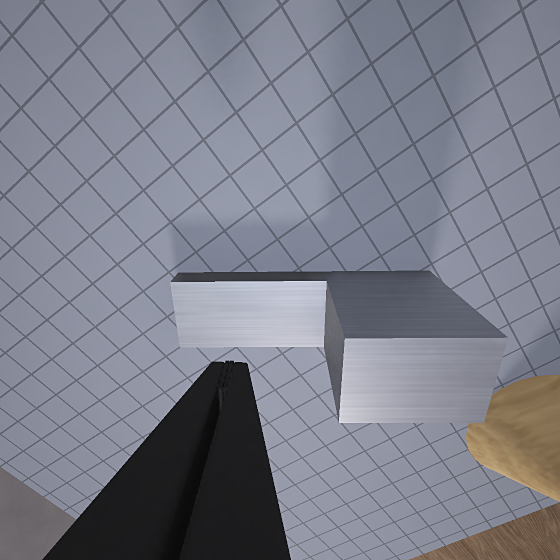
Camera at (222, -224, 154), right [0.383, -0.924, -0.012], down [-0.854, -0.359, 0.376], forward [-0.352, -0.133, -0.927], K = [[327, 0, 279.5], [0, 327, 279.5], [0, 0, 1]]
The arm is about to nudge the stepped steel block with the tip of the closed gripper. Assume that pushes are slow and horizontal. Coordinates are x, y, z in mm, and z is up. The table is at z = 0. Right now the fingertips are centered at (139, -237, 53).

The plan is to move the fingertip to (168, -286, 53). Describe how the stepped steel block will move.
It slides along with almost no turn.
